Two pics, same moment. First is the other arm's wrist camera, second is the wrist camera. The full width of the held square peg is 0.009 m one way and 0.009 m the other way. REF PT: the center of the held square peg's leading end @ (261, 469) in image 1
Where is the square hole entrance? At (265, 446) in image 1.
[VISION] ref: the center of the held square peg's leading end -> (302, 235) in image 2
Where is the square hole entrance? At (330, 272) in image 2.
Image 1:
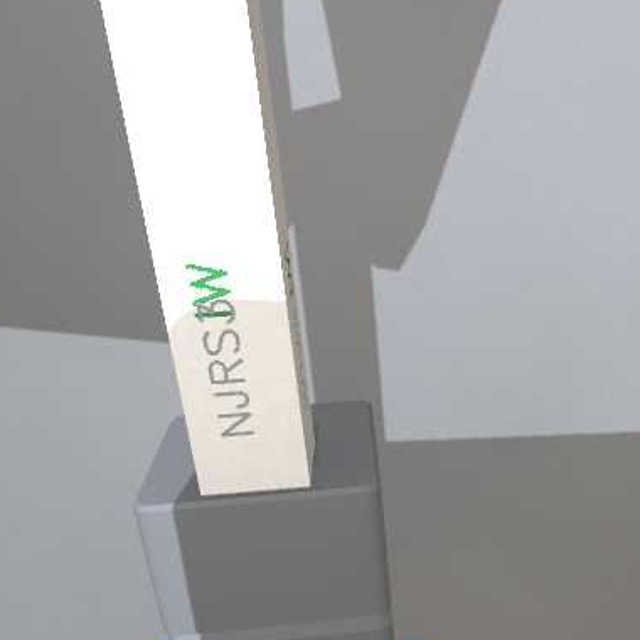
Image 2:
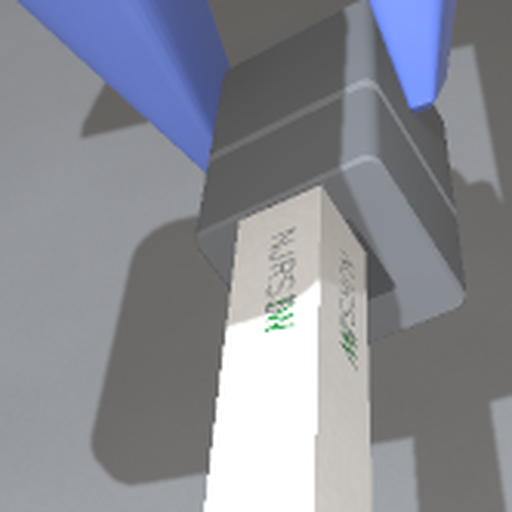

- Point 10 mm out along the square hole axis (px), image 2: (329, 340)
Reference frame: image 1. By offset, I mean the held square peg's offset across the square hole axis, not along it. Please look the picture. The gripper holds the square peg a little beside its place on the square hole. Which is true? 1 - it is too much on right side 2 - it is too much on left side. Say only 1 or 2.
2
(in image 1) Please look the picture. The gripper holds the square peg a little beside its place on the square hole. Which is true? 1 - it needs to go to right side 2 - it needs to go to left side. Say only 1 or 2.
1
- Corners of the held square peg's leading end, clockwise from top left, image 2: (239, 219), (321, 183), (365, 250), (284, 283)
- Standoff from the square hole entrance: 0.2 mm
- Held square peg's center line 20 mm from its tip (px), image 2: (296, 380)
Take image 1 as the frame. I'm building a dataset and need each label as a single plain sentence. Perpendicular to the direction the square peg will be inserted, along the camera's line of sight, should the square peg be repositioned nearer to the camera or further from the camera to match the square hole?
It should be repositioned further from the camera.
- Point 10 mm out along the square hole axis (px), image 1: (249, 342)
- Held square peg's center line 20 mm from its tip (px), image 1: (223, 234)
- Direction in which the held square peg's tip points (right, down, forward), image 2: [0.10, -0.59, 0.80]
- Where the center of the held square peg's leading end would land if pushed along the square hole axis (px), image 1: (262, 471)
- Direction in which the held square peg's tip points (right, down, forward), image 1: [0.05, 0.89, 0.46]
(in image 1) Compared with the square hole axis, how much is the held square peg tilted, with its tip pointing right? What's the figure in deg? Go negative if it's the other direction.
0
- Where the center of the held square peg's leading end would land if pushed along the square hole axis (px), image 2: (302, 233)
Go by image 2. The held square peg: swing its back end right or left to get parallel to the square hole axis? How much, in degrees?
0°
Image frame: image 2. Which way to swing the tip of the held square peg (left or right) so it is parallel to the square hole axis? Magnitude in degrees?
0°
